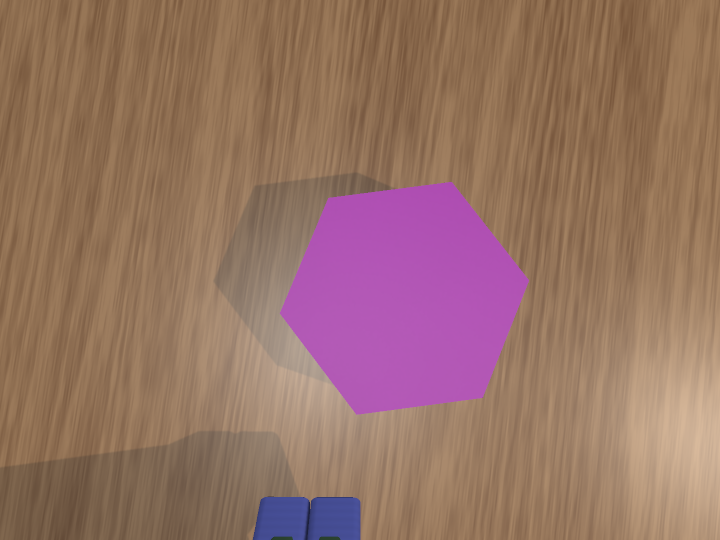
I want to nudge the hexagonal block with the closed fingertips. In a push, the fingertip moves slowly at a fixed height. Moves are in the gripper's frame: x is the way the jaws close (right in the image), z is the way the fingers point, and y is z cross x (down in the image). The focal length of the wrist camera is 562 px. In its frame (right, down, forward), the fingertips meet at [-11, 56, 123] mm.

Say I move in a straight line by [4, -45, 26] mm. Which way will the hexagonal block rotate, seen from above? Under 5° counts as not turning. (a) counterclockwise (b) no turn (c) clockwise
c

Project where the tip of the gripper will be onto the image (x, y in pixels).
[334, 288]

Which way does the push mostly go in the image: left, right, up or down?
up

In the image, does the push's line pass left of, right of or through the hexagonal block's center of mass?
Left of it

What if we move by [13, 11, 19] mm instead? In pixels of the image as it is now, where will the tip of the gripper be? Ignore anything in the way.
[368, 490]
